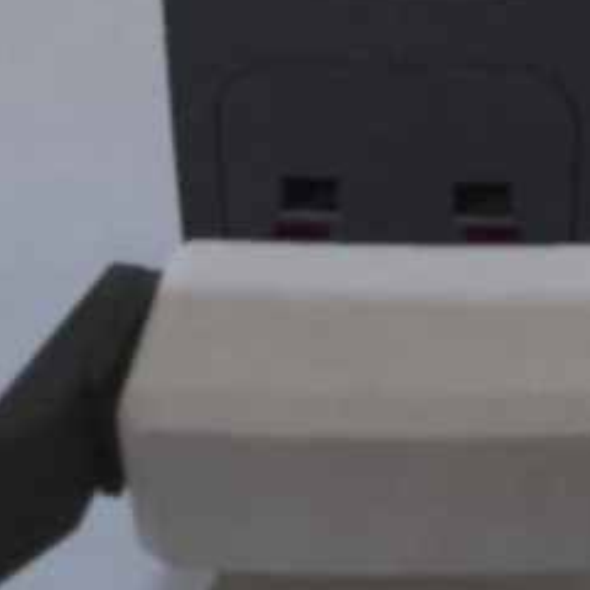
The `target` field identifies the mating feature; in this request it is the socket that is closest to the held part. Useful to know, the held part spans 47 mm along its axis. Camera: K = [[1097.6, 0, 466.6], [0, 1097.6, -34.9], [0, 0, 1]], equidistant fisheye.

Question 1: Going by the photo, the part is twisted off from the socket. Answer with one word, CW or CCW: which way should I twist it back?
CCW

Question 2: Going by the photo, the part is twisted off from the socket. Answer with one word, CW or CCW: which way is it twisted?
CW

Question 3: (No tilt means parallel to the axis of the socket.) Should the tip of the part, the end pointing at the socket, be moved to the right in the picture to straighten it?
Yes

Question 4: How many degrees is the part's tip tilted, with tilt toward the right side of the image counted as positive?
-7°

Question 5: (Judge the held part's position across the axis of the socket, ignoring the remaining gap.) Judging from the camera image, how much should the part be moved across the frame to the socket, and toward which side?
1.0 mm toward the left

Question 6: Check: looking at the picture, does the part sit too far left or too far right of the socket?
Too far right

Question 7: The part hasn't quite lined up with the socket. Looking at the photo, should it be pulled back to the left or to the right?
It should be pulled back to the left.
